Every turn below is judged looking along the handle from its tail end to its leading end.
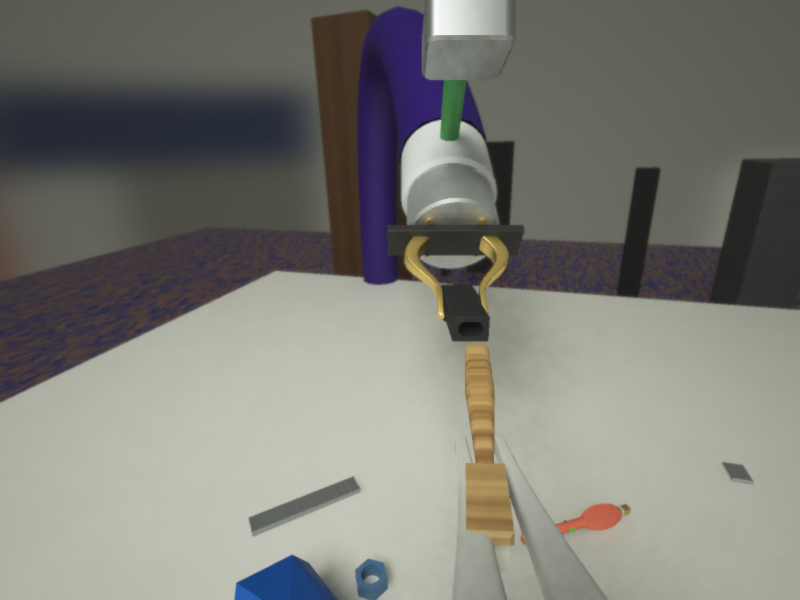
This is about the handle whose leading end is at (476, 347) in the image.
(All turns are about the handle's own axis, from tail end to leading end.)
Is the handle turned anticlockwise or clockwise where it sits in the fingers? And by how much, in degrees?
Anticlockwise, 4.7°
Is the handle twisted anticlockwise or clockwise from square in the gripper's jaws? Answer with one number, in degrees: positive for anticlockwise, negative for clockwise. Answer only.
4.7
